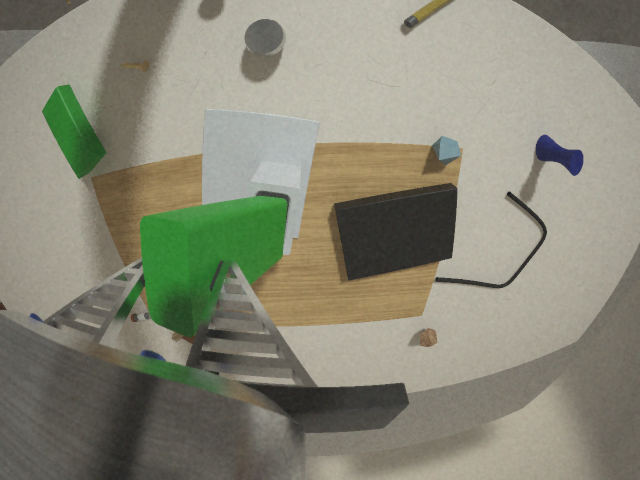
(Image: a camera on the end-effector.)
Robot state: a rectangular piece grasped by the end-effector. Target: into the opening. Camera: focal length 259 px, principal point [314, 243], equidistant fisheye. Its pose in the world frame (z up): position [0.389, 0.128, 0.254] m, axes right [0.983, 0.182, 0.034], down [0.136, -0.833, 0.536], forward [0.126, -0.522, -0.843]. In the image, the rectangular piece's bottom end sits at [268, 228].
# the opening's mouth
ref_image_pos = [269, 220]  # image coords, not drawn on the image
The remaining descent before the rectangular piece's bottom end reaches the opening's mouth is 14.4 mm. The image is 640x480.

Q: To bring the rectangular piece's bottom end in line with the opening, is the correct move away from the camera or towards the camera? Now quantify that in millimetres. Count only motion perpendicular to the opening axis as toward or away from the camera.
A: Away, 2.5 mm

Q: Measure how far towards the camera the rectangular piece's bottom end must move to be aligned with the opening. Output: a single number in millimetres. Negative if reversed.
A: -2.5

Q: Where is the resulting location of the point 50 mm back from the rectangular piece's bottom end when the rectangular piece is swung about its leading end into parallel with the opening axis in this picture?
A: [257, 279]

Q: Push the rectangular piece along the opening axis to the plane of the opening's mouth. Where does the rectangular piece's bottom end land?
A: [271, 217]

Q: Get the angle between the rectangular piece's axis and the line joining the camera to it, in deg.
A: 24 deg

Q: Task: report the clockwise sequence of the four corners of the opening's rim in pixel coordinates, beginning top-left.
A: [256, 191], [290, 195], [282, 247], [252, 243]

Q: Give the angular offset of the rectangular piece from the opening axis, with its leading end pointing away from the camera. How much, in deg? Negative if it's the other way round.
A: 15

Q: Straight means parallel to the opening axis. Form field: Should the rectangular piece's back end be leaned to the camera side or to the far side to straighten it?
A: The back end should be leaned 15° to the far side.

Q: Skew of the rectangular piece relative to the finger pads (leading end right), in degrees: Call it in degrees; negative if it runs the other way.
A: 15

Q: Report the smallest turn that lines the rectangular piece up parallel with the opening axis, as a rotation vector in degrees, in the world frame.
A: [16, 17, 0]

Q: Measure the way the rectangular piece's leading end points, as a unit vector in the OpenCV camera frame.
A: [0.20, -0.23, 0.95]

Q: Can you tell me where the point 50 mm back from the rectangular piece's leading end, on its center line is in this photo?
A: [229, 246]

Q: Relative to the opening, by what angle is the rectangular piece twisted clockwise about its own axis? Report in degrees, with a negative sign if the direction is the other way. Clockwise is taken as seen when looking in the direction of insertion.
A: -6

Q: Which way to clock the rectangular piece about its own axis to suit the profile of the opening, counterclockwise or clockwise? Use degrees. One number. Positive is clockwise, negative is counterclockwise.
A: 6

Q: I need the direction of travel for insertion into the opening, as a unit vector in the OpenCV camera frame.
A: [-0.03, -0.54, 0.84]

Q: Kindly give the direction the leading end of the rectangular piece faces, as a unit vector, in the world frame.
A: [0.29, -0.27, -0.92]

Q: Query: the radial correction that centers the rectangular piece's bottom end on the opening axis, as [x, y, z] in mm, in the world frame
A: [-0.8, -2.4, 0.0]

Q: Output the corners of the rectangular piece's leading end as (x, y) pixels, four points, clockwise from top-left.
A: [255, 195], [287, 198], [282, 260], [252, 254]

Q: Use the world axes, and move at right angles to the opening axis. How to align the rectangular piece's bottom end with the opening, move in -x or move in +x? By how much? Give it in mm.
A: -x, 0.8 mm
